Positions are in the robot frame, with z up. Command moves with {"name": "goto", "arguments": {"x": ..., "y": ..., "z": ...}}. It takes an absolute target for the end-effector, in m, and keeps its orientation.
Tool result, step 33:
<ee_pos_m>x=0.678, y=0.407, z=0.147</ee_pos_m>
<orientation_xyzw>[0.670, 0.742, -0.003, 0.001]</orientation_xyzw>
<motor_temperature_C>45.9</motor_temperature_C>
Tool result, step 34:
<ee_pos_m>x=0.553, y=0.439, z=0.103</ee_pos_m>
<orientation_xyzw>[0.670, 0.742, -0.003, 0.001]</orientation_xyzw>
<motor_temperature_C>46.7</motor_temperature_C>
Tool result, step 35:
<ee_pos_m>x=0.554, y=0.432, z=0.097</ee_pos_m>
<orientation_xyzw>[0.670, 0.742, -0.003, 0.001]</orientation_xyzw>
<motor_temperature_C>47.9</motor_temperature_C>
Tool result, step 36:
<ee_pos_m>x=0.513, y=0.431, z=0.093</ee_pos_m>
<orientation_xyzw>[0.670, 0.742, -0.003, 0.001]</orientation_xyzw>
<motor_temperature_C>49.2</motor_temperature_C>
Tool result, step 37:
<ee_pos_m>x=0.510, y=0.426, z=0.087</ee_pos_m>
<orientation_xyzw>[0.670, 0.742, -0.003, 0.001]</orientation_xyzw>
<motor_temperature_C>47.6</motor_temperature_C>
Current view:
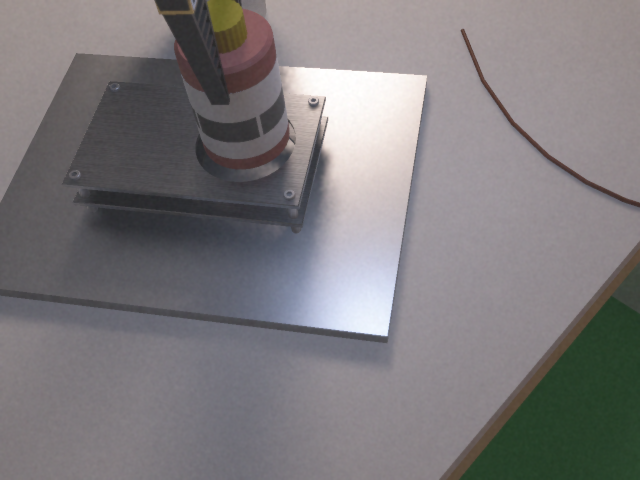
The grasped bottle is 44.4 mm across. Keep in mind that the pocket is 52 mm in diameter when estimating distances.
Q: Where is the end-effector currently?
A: x=0.510, y=0.426, z=0.087
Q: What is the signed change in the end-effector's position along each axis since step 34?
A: x=-0.043, y=-0.013, z=-0.016
